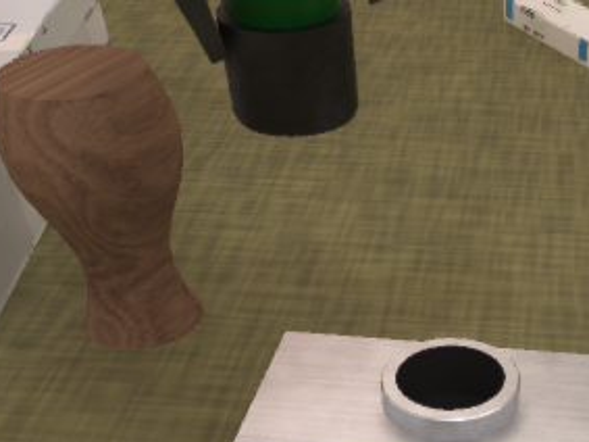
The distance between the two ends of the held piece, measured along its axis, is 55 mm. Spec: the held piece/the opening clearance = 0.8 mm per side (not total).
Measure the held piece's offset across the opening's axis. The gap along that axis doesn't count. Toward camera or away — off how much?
8.6 mm away from the camera.

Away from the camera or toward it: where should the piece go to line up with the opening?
Toward it

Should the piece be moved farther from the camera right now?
No

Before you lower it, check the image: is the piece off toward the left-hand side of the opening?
Yes

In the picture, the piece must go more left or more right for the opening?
More right

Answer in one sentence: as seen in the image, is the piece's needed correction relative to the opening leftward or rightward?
Its needed correction is rightward.
